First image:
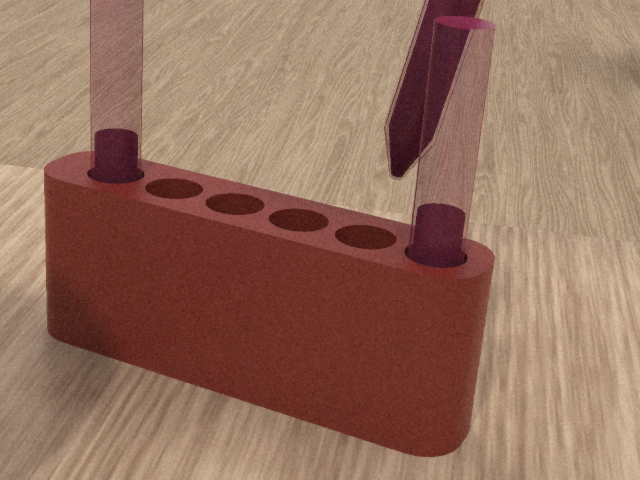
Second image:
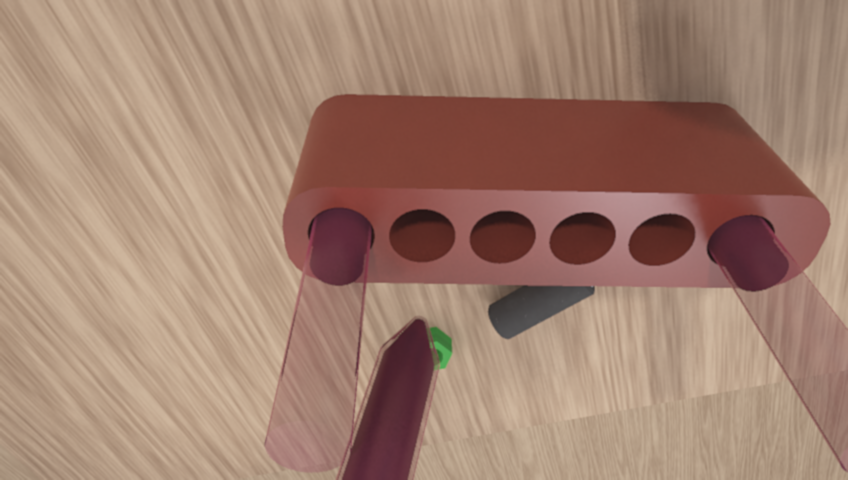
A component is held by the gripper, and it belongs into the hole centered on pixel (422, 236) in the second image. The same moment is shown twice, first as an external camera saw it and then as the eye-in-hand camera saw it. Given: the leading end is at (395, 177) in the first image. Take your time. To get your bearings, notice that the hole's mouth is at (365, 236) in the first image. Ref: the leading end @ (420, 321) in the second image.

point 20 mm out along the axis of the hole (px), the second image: (423, 289)
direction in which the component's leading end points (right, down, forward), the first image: [-0.26, 0.86, 0.45]
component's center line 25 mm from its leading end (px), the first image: (422, 95)
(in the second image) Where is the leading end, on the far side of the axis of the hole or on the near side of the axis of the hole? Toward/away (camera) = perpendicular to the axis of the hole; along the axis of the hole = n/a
far side
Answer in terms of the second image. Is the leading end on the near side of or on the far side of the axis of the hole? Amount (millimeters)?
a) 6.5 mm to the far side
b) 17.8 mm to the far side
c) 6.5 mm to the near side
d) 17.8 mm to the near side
b
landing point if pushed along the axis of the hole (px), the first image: (391, 216)
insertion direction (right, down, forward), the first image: [-0.07, 0.92, 0.39]
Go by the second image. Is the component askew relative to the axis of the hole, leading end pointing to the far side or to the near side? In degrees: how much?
0°
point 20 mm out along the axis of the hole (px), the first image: (372, 167)
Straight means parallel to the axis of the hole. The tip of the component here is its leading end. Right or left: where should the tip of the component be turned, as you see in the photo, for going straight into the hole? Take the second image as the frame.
left
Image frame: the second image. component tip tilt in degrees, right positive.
12
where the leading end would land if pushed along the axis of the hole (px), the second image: (419, 289)
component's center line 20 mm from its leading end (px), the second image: (402, 381)
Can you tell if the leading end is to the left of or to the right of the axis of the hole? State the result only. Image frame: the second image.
left
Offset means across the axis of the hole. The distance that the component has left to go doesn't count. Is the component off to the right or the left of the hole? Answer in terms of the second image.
It's off to the left.
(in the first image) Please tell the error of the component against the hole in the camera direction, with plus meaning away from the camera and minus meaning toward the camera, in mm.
+16.6 mm
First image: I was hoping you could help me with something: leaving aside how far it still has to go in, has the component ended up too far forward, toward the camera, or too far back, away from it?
back
